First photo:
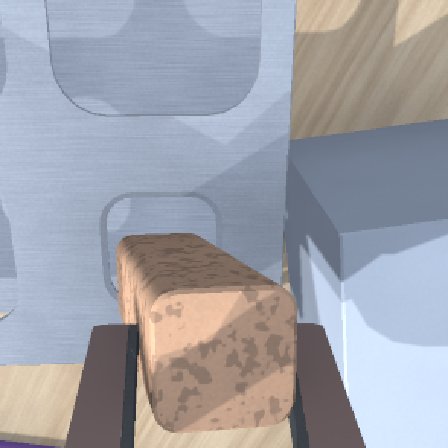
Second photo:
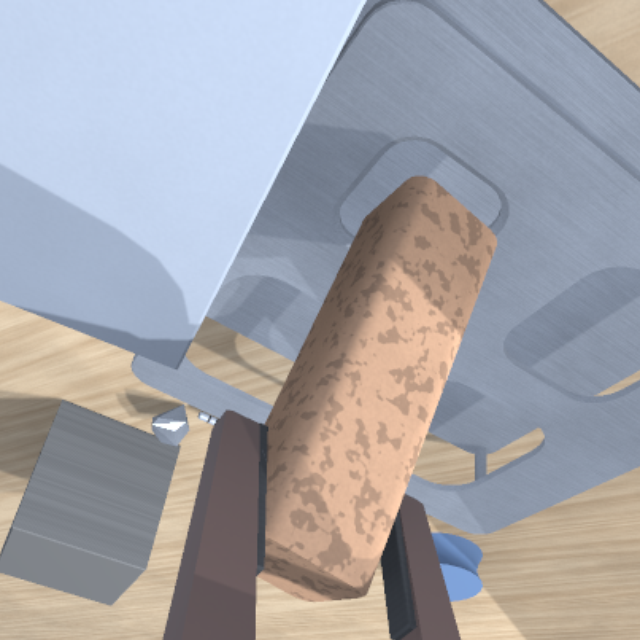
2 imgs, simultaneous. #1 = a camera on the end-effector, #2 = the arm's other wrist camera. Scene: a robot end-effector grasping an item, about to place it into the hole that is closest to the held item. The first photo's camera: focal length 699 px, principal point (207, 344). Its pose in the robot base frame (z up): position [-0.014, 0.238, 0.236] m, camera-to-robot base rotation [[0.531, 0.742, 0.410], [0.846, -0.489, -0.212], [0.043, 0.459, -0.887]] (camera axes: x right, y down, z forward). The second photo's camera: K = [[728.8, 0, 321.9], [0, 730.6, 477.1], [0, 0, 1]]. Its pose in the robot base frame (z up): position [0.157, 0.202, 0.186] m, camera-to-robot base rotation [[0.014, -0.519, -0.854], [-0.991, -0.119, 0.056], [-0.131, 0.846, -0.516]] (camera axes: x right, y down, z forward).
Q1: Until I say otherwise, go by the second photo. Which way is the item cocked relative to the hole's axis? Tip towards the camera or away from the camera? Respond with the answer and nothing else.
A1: towards

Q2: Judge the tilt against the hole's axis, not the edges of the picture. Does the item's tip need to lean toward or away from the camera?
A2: It needs to lean away from the camera.

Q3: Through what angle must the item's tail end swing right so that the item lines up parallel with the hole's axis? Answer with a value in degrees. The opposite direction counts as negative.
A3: +14.0

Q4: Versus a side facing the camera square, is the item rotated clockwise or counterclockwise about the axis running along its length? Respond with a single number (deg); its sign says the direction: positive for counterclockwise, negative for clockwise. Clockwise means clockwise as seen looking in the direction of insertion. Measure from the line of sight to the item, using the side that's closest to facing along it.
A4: -22.6

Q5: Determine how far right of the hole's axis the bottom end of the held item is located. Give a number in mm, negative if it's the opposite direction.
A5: +3

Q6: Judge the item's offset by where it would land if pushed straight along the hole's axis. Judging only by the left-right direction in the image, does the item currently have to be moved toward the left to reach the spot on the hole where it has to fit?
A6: Yes

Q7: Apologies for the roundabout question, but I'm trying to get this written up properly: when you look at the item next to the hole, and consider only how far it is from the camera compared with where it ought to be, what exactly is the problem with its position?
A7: It's too close to the camera
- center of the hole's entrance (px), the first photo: (162, 251)
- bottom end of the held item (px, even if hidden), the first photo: (161, 278)
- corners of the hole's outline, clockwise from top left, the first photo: (103, 198), (216, 197), (216, 300), (111, 302)
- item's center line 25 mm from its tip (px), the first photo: (174, 294)
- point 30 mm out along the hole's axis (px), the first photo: (160, 292)
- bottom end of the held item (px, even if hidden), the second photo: (428, 232)
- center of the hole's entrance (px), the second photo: (417, 217)
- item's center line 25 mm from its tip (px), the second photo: (392, 316)
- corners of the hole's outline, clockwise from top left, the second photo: (407, 129), (516, 209), (426, 288), (325, 225)
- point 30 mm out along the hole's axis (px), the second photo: (409, 310)
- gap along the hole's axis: 9 mm
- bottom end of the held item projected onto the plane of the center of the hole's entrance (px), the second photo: (430, 205)
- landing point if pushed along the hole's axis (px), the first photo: (162, 266)
